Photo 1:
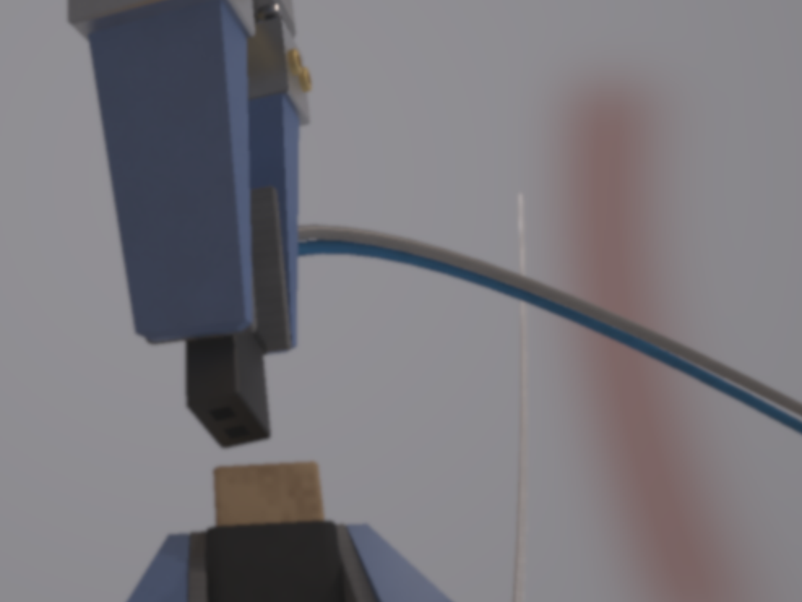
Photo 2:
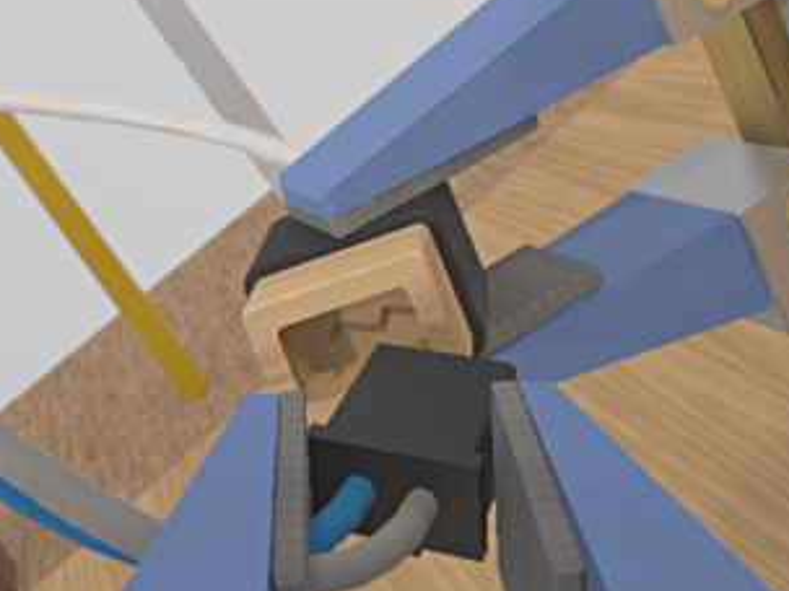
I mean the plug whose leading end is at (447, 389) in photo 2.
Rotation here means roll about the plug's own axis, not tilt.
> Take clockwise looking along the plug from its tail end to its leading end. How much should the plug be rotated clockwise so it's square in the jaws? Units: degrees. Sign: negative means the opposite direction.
2
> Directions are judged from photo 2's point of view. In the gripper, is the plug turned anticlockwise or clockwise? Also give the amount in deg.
2° anticlockwise
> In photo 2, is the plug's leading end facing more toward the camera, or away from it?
away
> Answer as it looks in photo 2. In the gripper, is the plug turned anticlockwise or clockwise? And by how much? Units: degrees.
2° anticlockwise
